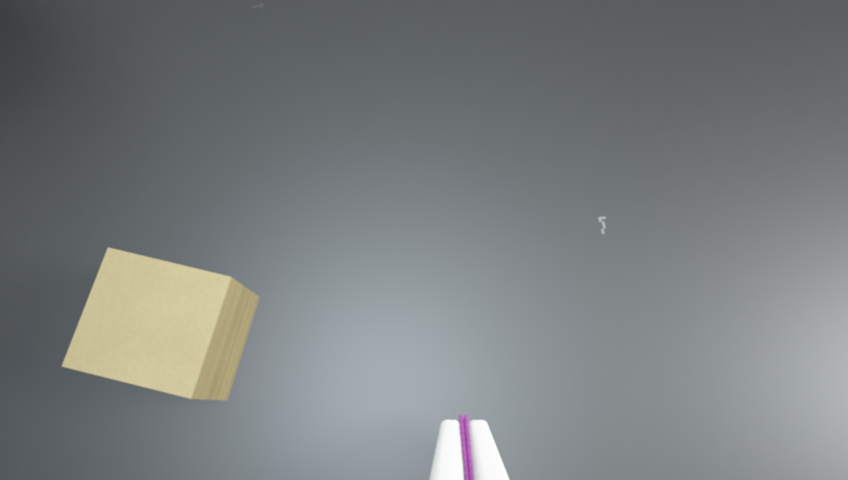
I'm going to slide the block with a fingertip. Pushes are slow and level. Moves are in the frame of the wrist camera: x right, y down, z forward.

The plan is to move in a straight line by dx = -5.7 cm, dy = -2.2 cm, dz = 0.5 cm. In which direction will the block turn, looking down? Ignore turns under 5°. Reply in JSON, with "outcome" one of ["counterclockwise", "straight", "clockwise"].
{"outcome": "straight"}

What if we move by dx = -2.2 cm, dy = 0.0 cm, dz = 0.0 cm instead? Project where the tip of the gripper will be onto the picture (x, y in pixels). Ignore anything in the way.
(362, 444)
